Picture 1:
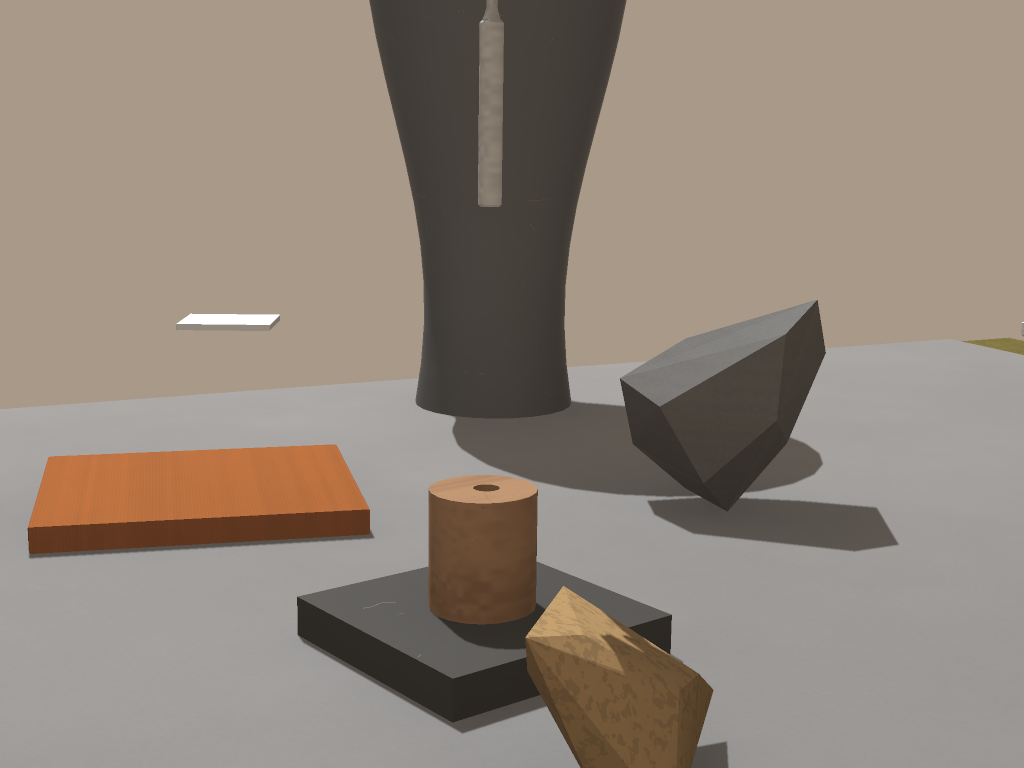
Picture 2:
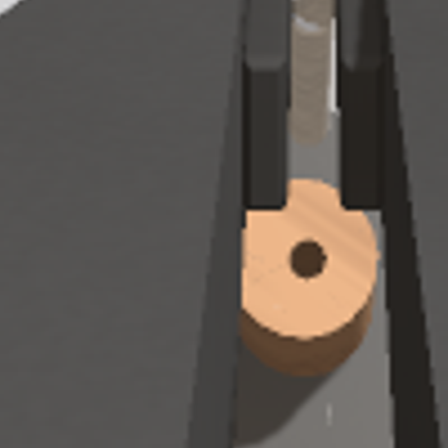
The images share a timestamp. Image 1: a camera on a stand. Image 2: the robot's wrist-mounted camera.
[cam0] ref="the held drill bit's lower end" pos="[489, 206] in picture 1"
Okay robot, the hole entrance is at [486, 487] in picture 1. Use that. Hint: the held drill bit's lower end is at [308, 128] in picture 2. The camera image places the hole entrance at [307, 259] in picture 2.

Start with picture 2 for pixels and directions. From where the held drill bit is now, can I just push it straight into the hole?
Yes. It's lined up and straight, so slide it straight in.

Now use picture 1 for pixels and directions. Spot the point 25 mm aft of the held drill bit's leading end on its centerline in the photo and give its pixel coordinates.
[491, 23]

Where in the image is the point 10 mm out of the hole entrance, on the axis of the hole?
[487, 420]

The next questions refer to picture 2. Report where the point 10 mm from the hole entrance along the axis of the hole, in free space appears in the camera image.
[307, 231]

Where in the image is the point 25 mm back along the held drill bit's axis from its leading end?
[311, 15]

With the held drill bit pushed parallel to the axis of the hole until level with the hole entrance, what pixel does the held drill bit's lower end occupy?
[309, 259]

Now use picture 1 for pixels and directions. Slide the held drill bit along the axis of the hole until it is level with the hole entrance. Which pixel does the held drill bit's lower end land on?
[486, 487]
